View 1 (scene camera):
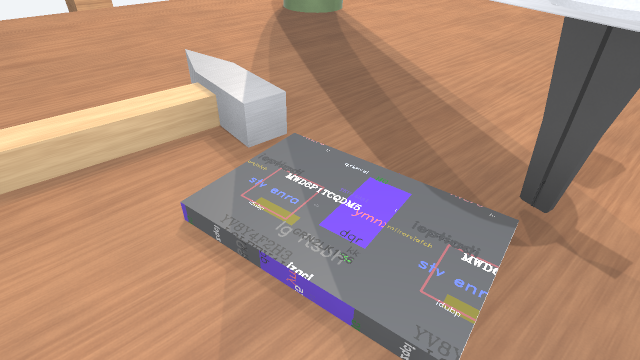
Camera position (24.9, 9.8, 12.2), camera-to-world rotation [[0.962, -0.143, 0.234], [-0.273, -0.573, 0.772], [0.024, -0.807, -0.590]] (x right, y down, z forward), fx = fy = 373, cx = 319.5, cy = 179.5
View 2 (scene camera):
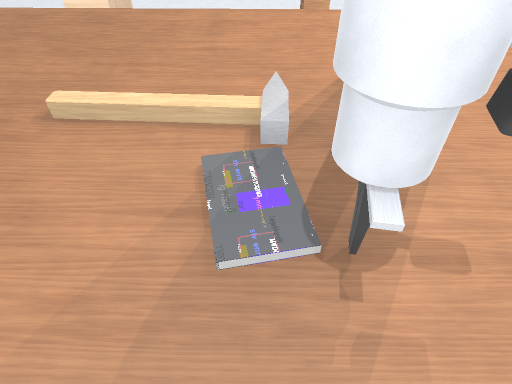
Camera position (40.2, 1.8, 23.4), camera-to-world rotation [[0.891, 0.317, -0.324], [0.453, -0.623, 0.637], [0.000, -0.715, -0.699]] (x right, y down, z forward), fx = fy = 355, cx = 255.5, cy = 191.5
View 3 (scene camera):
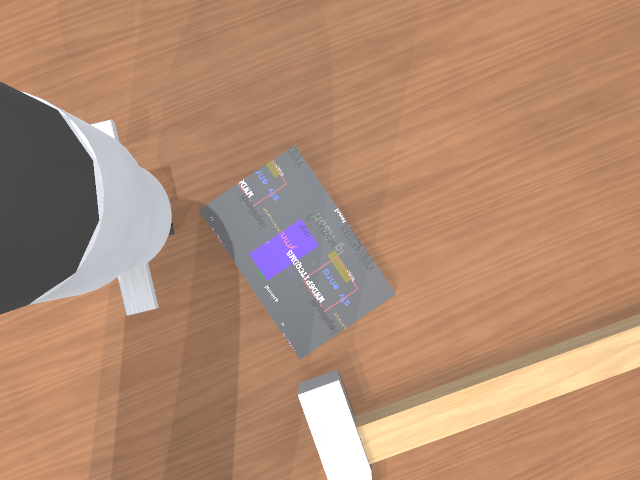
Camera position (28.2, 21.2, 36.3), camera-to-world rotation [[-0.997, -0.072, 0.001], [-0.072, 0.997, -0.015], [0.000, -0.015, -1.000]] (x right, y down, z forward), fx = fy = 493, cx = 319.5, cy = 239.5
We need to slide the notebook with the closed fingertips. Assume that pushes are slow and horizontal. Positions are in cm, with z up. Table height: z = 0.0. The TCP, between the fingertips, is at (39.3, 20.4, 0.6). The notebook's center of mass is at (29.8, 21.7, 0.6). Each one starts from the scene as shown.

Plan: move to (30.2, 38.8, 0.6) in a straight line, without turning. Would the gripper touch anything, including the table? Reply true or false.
false

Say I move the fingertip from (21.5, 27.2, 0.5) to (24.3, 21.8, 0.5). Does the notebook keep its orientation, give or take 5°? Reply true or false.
false

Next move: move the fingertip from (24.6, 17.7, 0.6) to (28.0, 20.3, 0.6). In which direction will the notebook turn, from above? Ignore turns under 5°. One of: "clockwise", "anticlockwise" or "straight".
straight

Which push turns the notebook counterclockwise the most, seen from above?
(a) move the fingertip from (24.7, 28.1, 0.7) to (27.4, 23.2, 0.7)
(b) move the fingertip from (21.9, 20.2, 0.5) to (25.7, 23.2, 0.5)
(a)
